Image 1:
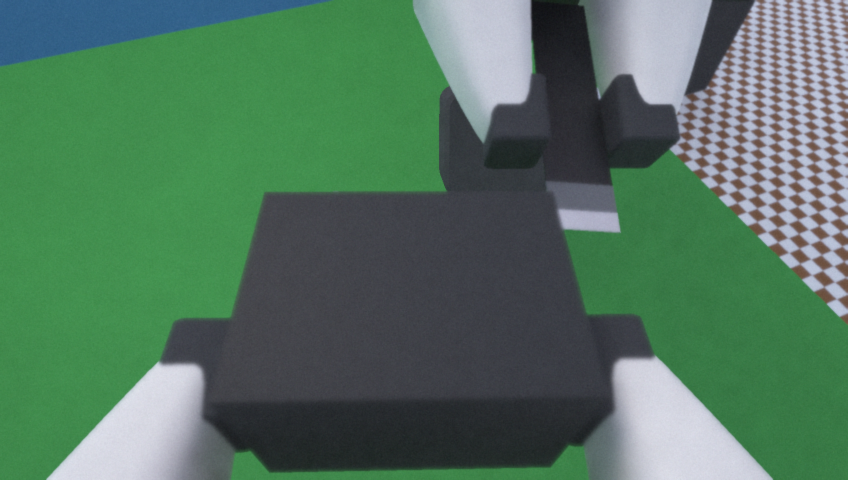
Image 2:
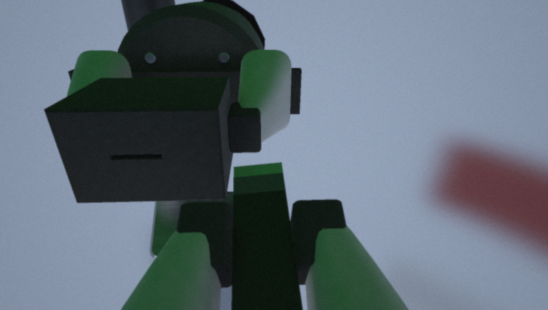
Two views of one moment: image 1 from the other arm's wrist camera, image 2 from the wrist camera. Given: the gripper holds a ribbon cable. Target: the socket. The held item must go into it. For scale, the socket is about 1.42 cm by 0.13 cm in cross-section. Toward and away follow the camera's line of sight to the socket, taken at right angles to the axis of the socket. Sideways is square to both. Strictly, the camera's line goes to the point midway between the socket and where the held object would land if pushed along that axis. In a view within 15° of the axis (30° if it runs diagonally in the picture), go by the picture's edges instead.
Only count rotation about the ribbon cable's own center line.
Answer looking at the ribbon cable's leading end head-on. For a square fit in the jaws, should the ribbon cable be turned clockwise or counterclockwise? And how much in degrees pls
4° counterclockwise

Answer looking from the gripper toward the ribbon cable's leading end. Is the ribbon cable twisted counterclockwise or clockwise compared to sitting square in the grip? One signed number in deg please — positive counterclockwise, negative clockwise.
4

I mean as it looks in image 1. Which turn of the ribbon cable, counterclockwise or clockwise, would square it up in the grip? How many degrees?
4° counterclockwise
